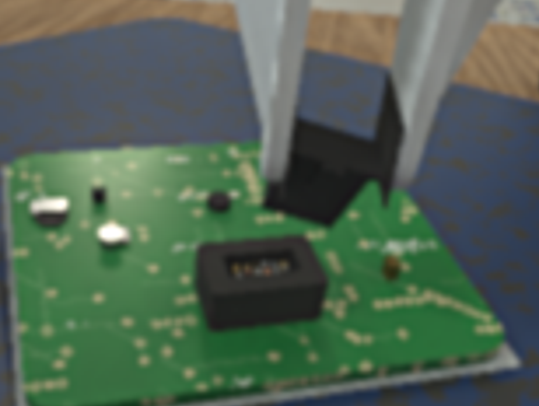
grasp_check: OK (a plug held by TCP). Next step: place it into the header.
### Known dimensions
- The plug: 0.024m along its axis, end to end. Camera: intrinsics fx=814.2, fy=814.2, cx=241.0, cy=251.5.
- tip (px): (298, 205)
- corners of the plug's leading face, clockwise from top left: (265, 180), (337, 201), (332, 230), (259, 209)
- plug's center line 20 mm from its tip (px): (330, 158)
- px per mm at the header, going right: 4.8

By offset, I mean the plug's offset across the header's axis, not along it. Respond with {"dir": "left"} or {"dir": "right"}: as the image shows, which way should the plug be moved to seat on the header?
{"dir": "left"}

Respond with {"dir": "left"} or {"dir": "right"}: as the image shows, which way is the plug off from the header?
{"dir": "right"}
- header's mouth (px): (262, 262)
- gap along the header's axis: 15 mm

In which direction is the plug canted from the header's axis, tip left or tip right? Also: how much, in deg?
left, 11 degrees

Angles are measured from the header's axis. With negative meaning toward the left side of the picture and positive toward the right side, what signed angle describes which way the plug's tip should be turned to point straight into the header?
+11°
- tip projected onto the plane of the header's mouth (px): (289, 262)

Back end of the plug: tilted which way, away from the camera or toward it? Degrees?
Toward the camera, 28°
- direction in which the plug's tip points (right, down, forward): [-0.21, 0.36, 0.91]

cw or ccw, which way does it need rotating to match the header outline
ccw

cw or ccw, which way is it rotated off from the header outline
cw
